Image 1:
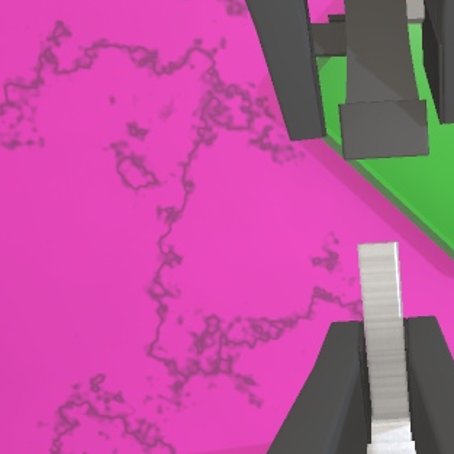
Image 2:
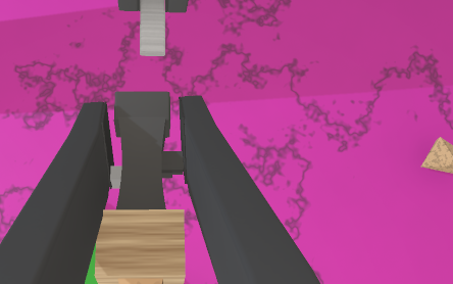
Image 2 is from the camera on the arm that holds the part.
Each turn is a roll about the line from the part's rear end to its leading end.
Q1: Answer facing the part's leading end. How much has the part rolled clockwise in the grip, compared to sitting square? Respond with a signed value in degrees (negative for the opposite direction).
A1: -2
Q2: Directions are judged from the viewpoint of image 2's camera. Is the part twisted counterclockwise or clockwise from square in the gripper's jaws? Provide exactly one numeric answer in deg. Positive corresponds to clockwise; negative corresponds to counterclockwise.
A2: 2
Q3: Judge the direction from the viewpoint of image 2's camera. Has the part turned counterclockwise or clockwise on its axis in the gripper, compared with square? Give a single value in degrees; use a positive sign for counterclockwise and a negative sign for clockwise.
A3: -2
